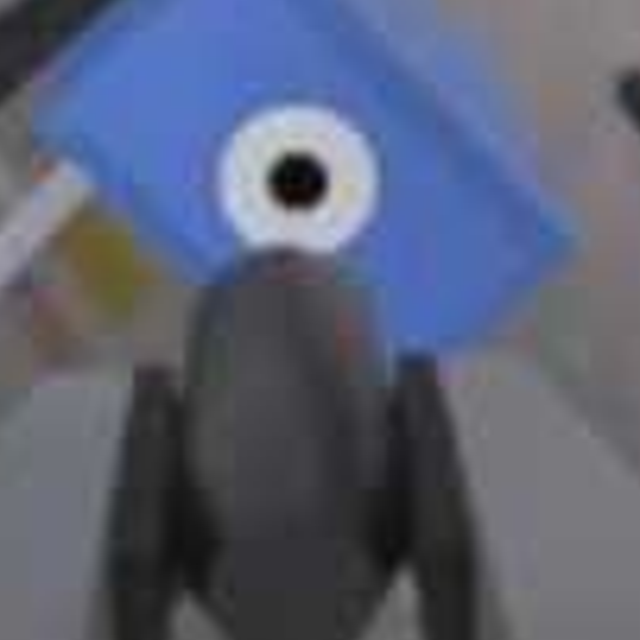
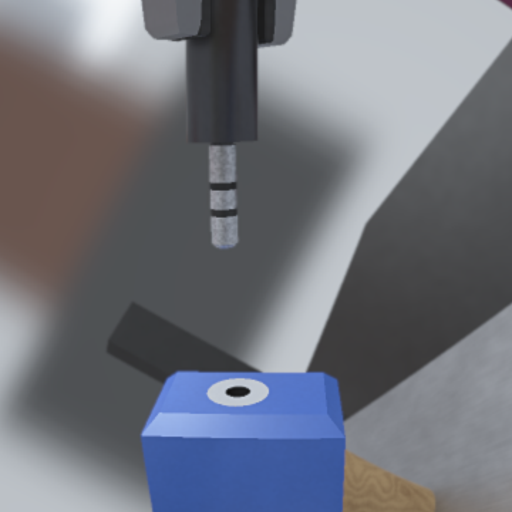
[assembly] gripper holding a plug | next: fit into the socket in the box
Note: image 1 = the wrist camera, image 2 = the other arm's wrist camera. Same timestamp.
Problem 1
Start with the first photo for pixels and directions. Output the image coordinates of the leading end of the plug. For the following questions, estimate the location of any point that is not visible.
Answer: [281, 270]

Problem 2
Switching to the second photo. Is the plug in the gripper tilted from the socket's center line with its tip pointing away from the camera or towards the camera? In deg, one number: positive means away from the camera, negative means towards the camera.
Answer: 0

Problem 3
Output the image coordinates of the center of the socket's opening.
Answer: [237, 391]

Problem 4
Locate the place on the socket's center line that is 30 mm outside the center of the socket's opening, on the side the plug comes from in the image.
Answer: [230, 186]

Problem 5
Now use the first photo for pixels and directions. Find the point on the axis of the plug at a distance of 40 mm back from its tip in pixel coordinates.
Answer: [291, 521]

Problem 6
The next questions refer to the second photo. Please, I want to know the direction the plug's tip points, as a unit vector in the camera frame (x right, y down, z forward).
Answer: [0.00, 0.95, 0.30]

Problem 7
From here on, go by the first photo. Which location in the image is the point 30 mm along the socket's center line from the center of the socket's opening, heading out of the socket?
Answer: [307, 311]

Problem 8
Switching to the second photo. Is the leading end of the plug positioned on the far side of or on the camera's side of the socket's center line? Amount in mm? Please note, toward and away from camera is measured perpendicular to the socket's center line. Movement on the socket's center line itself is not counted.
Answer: Camera's side, 0.7 mm

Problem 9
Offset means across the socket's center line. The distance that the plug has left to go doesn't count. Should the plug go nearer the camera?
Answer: No

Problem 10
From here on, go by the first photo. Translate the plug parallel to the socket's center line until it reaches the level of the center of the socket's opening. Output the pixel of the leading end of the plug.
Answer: [278, 179]

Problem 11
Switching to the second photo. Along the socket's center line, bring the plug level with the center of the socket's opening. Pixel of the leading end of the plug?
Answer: [231, 394]

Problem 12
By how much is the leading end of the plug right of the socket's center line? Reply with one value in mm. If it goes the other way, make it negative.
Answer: -1.0

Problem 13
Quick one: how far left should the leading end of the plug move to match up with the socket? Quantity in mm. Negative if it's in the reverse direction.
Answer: -1.0

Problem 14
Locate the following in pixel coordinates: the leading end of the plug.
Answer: [225, 246]

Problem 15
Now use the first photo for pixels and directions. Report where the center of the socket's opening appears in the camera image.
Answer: [298, 181]

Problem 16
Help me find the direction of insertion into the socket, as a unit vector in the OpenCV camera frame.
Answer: [-0.13, -0.21, 0.97]

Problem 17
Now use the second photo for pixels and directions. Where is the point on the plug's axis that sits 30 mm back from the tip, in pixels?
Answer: [221, 20]
